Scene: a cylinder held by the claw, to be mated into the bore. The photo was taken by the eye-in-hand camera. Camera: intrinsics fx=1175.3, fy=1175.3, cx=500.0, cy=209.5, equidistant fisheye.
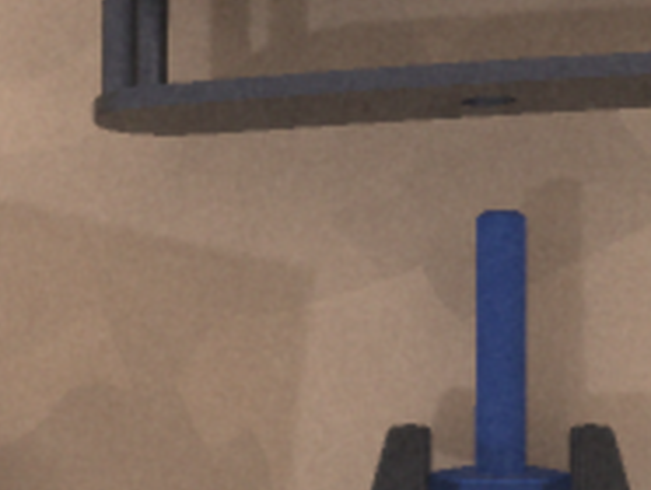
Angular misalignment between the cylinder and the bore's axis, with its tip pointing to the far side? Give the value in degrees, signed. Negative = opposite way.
1.1

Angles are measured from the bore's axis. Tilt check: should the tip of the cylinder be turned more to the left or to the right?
left

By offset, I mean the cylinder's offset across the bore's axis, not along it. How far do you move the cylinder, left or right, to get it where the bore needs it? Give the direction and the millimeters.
1.1 mm left

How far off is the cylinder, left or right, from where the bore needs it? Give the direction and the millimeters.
1.1 mm right

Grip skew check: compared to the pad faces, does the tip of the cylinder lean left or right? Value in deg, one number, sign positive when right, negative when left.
0.3

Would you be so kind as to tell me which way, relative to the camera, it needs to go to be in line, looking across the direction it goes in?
Toward the camera

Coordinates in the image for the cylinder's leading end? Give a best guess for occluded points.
(501, 211)

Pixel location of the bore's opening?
(488, 101)

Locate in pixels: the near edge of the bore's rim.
(488, 95)

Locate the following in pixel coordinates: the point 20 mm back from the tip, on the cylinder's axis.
(501, 356)

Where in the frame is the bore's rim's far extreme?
(488, 106)

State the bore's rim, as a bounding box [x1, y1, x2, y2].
[460, 95, 516, 106]

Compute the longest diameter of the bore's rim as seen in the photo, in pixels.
56

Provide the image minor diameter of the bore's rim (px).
10

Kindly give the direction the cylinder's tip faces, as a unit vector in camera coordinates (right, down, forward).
[0.01, -0.99, 0.11]

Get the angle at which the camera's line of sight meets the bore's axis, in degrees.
79.4

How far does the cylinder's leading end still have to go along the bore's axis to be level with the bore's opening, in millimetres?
14.0 mm

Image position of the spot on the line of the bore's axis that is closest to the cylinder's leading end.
(493, 206)

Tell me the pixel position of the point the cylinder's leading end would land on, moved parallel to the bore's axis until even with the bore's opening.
(497, 112)
